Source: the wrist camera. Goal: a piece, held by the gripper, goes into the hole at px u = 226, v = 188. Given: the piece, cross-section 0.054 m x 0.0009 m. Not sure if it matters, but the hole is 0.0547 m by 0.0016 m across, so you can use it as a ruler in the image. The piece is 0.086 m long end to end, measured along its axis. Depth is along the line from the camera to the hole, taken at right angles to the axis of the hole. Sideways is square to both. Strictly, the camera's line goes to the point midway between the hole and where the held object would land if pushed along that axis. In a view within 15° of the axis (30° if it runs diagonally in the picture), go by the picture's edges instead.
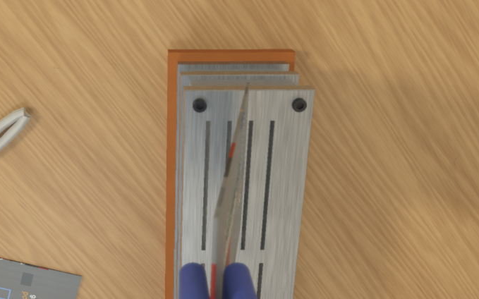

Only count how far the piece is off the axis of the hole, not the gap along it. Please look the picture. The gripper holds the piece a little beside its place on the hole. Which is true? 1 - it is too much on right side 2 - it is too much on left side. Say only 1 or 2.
1

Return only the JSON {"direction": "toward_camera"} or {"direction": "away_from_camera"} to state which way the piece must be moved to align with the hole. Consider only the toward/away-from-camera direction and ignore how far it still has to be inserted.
{"direction": "away_from_camera"}

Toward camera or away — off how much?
15.4 mm toward the camera.

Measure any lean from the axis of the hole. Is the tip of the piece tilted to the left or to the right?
The tip is tilted to the right.

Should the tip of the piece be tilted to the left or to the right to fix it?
The tip should be tilted to the left.

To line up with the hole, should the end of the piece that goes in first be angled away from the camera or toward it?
toward

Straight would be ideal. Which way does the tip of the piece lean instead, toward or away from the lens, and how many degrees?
Away from the lens, 6.0°

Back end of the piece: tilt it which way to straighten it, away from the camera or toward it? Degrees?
Away from the camera, 6.0°
